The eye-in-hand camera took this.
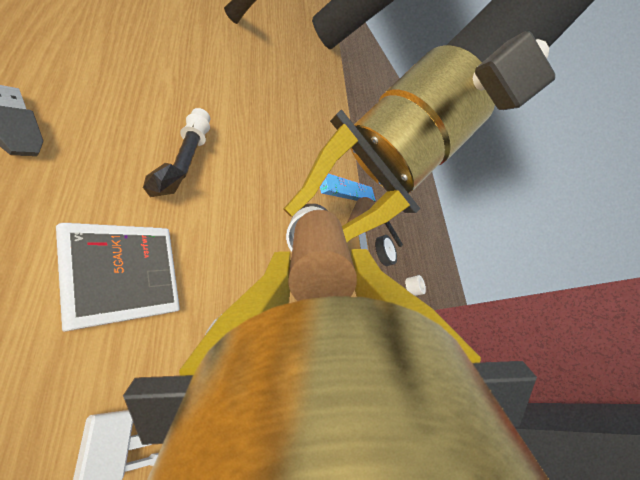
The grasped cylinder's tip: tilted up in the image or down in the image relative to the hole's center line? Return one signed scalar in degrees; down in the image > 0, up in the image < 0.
-9
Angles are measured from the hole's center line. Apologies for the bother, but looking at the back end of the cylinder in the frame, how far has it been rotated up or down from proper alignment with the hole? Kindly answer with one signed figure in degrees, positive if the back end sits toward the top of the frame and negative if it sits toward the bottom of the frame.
-9°
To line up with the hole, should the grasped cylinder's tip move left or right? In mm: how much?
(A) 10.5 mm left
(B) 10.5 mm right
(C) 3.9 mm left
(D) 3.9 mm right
C
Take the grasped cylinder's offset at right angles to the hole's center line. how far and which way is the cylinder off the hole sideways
3.9 mm right
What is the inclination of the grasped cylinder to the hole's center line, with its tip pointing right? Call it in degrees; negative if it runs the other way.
0
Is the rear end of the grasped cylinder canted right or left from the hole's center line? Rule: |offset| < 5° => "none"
none
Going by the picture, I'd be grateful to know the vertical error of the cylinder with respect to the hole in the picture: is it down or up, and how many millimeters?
Up, 5.2 mm
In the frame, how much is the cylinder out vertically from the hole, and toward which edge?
5.2 mm, toward the top edge
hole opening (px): (312, 237)
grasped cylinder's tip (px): (318, 232)
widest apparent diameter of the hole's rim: 47 px
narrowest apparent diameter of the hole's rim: 45 px
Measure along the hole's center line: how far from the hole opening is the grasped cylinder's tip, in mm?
Unclear when looking along the axis: roughly 0 to 17 mm. A look from the side would settle it.
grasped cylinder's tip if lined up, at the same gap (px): (312, 241)
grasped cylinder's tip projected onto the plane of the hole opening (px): (318, 229)
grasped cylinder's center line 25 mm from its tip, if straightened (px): (319, 243)
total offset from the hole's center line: 6.5 mm
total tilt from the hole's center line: 9°
